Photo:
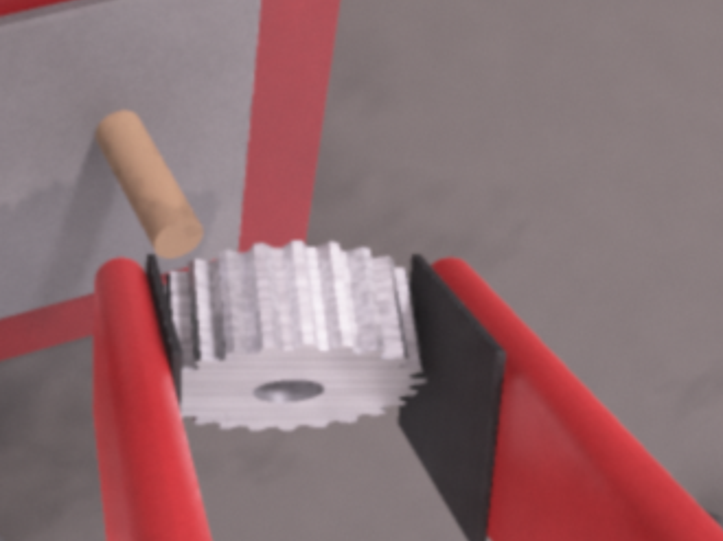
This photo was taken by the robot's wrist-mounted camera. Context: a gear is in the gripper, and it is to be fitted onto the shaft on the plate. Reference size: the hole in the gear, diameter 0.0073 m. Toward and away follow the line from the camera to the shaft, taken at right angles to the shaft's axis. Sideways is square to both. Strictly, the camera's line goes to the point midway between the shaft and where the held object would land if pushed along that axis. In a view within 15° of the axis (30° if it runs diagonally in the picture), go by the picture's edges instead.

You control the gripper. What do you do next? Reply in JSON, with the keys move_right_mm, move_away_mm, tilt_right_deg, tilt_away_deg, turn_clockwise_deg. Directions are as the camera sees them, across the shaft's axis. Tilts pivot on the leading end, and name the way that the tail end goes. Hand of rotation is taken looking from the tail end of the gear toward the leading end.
{"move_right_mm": -6.4, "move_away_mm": 2.4, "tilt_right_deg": 23, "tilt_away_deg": -10, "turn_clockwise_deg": 0}
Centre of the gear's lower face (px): (278, 295)
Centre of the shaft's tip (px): (178, 239)
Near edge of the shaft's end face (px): (169, 224)
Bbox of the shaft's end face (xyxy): [154, 219, 203, 258]
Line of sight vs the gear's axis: 68 deg
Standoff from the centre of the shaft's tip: 15 mm
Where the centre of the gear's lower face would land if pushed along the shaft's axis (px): (220, 200)
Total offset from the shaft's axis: 7 mm
